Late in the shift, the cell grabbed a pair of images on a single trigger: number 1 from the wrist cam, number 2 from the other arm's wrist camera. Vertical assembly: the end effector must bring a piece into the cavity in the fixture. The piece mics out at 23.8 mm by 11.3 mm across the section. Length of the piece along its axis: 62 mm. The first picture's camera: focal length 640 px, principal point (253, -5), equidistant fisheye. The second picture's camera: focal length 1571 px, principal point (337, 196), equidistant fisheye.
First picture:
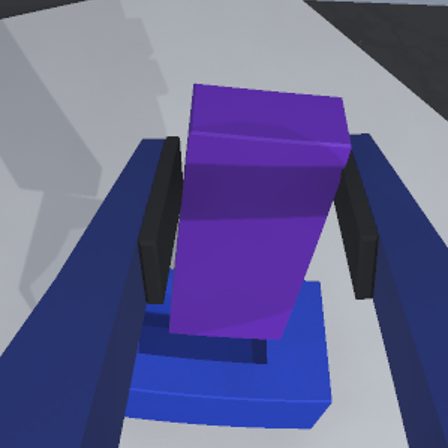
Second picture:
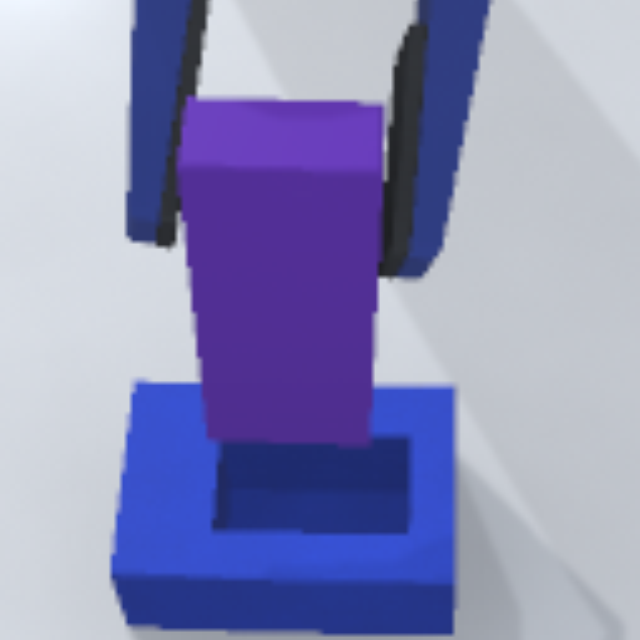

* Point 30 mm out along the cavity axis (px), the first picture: (222, 261)
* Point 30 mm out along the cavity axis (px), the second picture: (303, 377)
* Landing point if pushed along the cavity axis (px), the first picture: (215, 343)
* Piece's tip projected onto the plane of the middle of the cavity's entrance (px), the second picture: (295, 459)
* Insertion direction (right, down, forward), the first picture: [-0.18, 0.83, 0.52]
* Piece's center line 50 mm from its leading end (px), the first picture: (259, 166)
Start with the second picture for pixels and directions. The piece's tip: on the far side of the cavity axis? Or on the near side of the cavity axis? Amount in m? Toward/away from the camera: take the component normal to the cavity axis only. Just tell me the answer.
Far side, 0.0044 m
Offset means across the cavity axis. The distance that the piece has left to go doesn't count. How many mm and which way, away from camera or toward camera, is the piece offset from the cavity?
4.4 mm away from the camera.
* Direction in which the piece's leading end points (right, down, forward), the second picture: [-0.01, 0.64, 0.77]
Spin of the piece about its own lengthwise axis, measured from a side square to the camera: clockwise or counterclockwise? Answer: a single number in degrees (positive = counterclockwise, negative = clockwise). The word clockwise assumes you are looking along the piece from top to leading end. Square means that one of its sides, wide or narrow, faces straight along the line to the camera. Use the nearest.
-4
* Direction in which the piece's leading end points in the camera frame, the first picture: [-0.14, 0.84, 0.52]
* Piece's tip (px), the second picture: (290, 411)
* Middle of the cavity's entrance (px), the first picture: (204, 328)
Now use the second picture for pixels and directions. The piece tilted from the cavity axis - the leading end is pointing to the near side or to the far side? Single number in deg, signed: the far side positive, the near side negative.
0
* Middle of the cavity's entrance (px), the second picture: (312, 483)
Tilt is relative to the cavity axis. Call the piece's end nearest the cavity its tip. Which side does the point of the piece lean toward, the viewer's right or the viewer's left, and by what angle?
The viewer's left, 2°
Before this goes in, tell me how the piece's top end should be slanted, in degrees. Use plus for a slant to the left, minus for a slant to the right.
+2°
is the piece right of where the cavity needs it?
no
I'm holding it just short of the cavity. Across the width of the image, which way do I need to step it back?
To the right.
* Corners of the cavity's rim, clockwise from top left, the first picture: (144, 291), (265, 302), (267, 364), (138, 353)
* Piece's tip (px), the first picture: (224, 315)
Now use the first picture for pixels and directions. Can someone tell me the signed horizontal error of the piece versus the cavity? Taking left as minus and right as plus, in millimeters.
+3.7 mm
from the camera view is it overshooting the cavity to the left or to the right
to the right
